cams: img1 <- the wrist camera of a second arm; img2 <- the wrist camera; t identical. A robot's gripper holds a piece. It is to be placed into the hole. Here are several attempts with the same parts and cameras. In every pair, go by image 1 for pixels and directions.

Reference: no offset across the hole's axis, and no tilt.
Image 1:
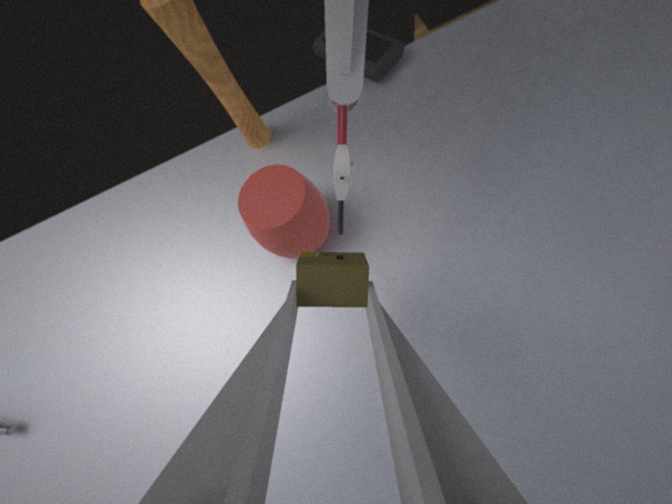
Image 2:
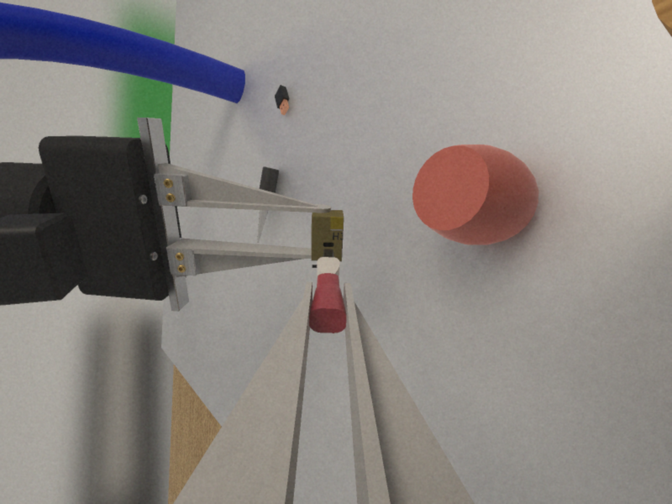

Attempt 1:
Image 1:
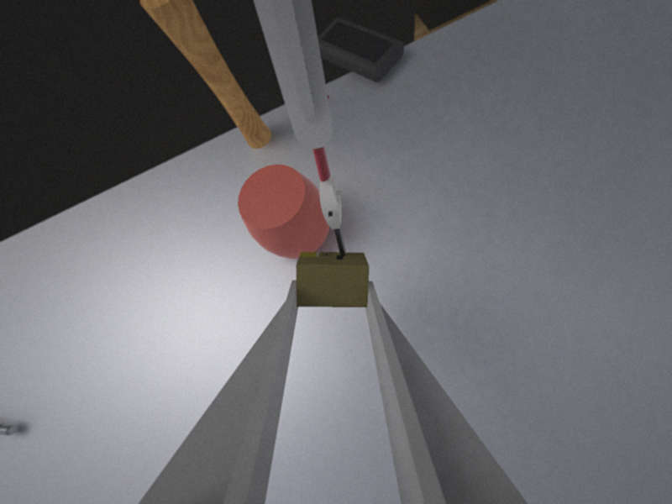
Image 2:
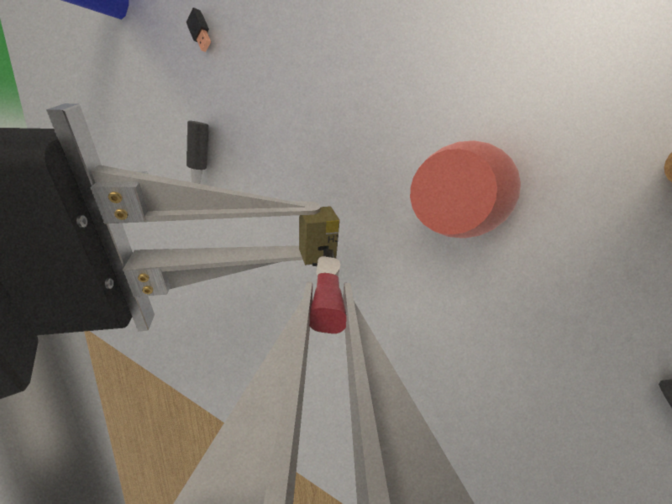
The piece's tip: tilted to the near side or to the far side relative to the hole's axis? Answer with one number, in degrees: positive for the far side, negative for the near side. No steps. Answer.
17.7

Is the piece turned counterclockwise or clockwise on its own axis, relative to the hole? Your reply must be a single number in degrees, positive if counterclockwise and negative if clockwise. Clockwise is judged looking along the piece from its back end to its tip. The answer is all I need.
-7.2

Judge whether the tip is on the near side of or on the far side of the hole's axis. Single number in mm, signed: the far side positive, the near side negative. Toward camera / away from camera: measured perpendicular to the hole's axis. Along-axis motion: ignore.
2.6
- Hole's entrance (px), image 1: (339, 257)
